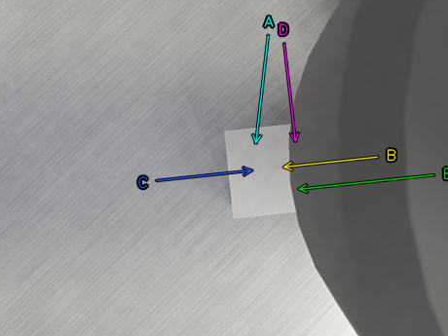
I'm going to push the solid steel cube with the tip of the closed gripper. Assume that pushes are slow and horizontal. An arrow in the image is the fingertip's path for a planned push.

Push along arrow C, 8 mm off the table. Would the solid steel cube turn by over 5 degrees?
No.
